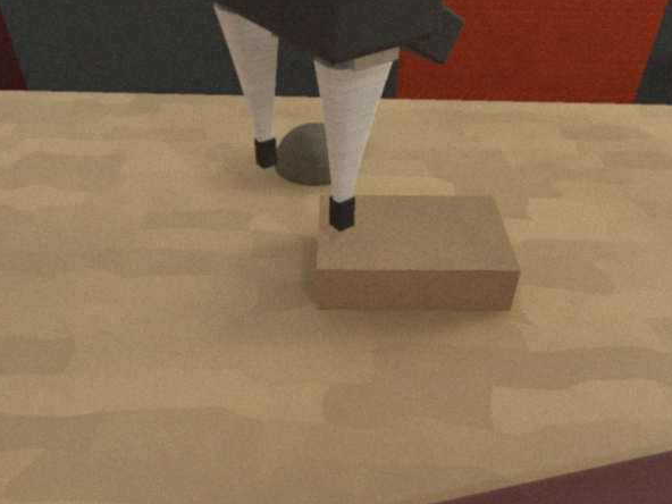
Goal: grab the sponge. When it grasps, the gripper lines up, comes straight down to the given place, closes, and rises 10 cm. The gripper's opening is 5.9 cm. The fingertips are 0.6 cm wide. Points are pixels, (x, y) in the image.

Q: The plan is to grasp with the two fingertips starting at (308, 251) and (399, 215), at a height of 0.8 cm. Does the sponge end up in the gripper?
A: No
